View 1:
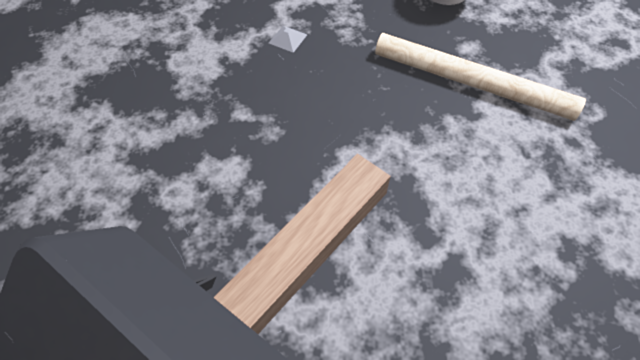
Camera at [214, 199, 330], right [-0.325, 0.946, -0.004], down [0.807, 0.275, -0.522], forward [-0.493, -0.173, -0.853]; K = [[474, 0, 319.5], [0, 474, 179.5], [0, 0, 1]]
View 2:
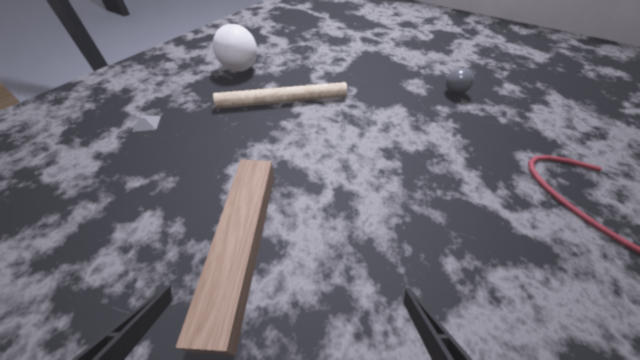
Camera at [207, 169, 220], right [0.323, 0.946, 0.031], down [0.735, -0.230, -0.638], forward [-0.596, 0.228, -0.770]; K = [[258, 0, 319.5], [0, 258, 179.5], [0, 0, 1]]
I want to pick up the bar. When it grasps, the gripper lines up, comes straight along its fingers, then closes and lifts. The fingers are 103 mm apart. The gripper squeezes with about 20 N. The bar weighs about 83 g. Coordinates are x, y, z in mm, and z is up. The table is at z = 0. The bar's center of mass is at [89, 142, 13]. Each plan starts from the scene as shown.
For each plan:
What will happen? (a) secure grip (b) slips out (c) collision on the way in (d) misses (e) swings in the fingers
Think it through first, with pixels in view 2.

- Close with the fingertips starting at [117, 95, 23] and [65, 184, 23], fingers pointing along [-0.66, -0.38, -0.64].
Open fingertips: [175, 283] and [279, 198]
Their height above the table: 23 mm
Way in: clear.
The fingers overlap it by 9 mm from their tips.
They meet a corner or a slope.
That's too steep for friction to hold.
Answer: b

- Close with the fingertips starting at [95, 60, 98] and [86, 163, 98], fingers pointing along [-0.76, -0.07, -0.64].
Open fingertips: [49, 219] and [243, 164]
Their height above the table: 98 mm
Way in: clear.
Between the pads: nothing. They close 89 mm to the side of it.
Answer: d

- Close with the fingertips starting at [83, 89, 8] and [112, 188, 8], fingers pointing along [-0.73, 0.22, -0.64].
Open fingertips: [176, 252] and [298, 250]
Their height above the table: 8 mm
Way in: clear.
The fingers overlap it by 32 mm from their tips.
Width at the pads: 33 mm
Once gripped, the pads press on it head-on.
Weight: about 83 g
Center of mass: [238, 238]
The pads can hold that.
Answer: a

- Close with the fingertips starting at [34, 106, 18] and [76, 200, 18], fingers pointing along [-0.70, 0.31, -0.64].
Open fingertips: [192, 196] and [299, 207]
Their height above the table: 18 mm
Way in: clear.
The fingers overlap it by 18 mm from their tips.
Width at the pads: 32 mm
Once gripped, the pads press on it head-on.
Weight: about 83 g
Center of mass: [238, 238]
The pads can hold that.
Answer: a

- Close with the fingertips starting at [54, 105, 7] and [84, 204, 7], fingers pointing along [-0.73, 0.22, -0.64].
Open fingertips: [195, 220] and [305, 219]
Their height above the table: 7 mm
Way in: clear.
The fingers overlap it by 35 mm from their tips.
Width at the pads: 33 mm
Once gripped, the pads press on it head-on.
Weight: about 83 g
Center of mass: [238, 238]
The pads can hold that.
Answer: a

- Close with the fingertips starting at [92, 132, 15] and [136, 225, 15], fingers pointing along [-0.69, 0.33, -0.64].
Open fingertips: [227, 243] and [349, 259]
Their height above the table: 15 mm
Way in: a finger hits the bar at [214, 259].
Answer: c

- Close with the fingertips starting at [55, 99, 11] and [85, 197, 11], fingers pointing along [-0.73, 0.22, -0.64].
Open fingertips: [186, 221] and [299, 219]
Their height above the table: 11 mm
Way in: clear.
The fingers overlap it by 29 mm from their tips.
Width at the pads: 33 mm
Once gripped, the pads press on it head-on.
Weight: about 83 g
Center of mass: [238, 238]
The pads can hold that.
Answer: a

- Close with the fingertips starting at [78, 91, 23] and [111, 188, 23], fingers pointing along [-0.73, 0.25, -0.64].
Open fingertips: [171, 238] and [297, 240]
Their height above the table: 23 mm
Way in: clear.
The fingers overlap it by 9 mm from their tips.
Width at the pads: 31 mm
Once gripped, the pads press on it head-on.
Weight: about 83 g
Center of mass: [238, 238]
The pads can hold that.
Answer: a
